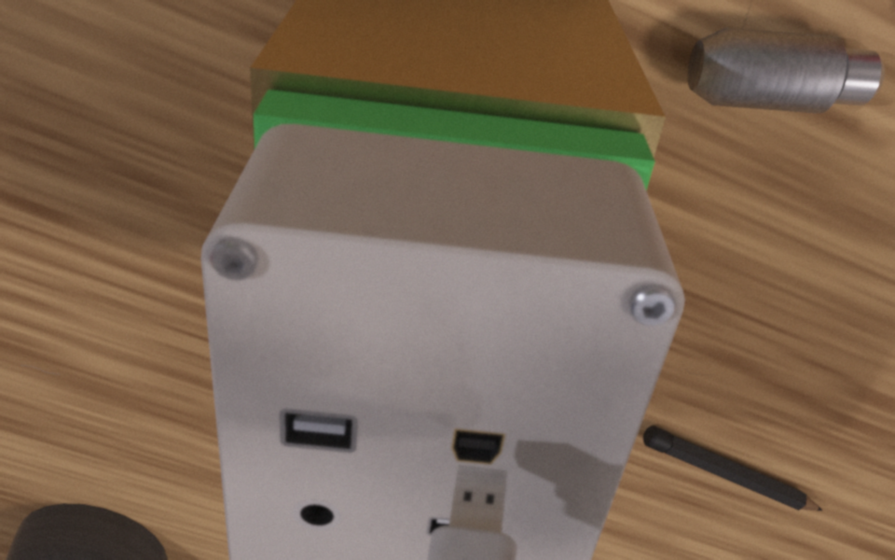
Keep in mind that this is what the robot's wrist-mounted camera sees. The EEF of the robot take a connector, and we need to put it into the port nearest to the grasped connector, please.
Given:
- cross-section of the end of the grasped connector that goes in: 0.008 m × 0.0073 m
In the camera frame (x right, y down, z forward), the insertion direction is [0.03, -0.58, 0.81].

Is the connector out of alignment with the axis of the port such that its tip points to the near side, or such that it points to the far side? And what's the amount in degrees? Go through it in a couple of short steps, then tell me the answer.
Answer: If it were straight, the connector would be seen about 50° from end-on
It's seen about 57° from end-on
Its rear end leans 57 - 50 = 7° to the far side, so its tip points to the near side
=> near side, 7 degrees

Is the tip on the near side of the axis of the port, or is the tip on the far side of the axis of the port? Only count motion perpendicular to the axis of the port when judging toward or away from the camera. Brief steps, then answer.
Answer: Tip at [482, 479], port at [477, 447]
Gap along the axis ≈ 10.1 mm
Pushed straight in, it lands at [481, 434]
Its miss has a component of 12.9 px to the near side
Scale that way ≈ 3.91 px/mm
Offset = 12.9 / 3.91 = 3.3 mm
=> near side

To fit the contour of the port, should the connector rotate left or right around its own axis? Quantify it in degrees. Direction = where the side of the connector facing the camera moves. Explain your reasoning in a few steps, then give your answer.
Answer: Across its tip, its midline runs from [458, 477] to [506, 482]
Matched to the port, that would run from [458, 475] to [506, 484]
So it's rolled about 6° left
=> right, 6 degrees

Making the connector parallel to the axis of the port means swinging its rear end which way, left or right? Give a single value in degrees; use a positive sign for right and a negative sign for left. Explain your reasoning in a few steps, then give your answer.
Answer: Tip at [482, 479]
10 mm back along its center line: [475, 534]
If it were straight, that would be at [482, 531]
The difference has a component of 7.0 px left
At about 6.45 px/mm, that's 7.0 / 6.45 = 1.1 mm
Its rear end leans asin(1.1 / 10) = 6° that way, so its tip points right
=> +6
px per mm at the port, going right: 5.6
